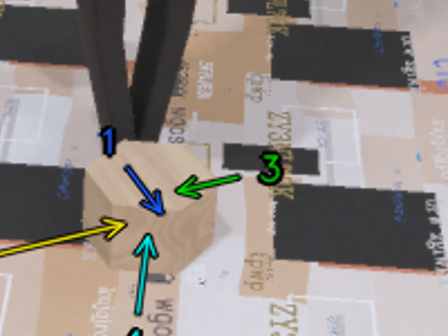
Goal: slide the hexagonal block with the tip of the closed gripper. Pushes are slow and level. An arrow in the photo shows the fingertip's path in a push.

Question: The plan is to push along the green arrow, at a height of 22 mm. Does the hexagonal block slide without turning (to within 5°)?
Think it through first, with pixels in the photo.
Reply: The push goes from (238, 177) to (178, 191).
In the photo, it goes mostly left.
The center of mass is at (149, 206). Projected to the push's height, it's at (150, 197).
The push's line passes through the center of mass.
Pushing left, through the center of mass, slides it with almost no turn.
Answer: Yes.
